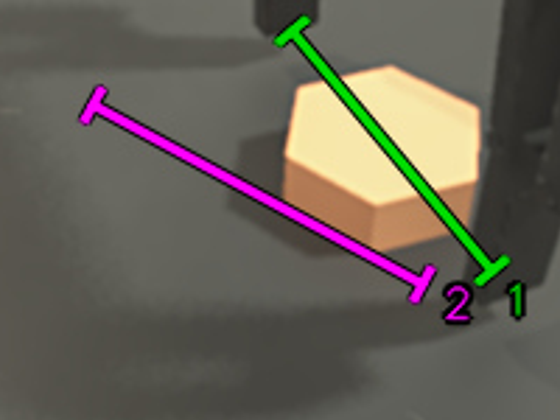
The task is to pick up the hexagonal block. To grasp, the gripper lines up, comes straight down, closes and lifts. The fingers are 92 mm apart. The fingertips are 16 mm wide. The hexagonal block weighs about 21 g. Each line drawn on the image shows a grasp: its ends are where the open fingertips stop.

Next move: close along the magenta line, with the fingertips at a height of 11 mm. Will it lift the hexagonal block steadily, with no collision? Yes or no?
No
